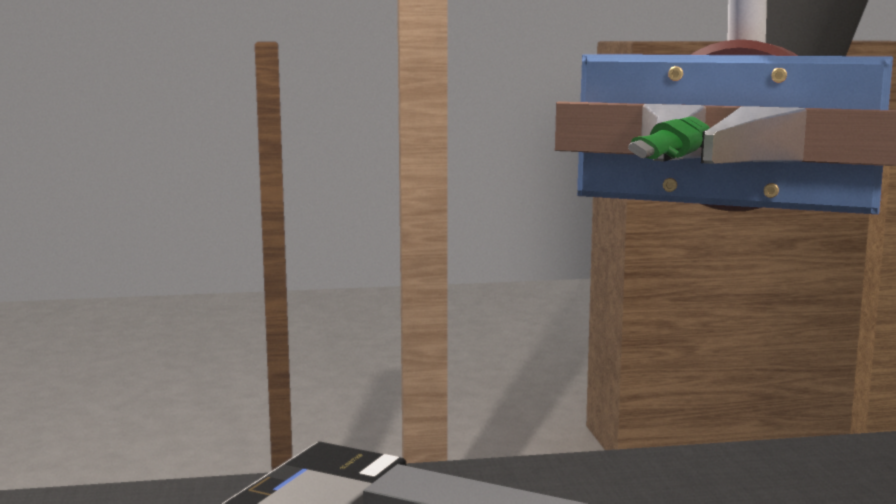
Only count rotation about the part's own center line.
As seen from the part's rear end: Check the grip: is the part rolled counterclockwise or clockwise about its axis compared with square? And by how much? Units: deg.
Counterclockwise, 30°
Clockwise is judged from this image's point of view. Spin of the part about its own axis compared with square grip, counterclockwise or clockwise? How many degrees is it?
Clockwise, 30°
